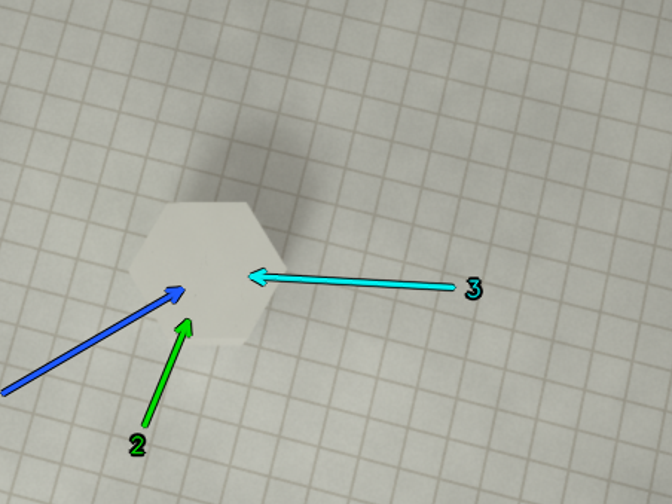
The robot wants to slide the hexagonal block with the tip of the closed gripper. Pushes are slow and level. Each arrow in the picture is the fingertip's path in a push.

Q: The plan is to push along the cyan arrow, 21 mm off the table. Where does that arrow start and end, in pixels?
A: From (452, 287) to (252, 276)

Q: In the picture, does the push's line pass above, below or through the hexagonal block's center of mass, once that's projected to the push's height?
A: Through it

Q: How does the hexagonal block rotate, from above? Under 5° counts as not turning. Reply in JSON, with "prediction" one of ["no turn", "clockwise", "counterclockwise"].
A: {"prediction": "no turn"}
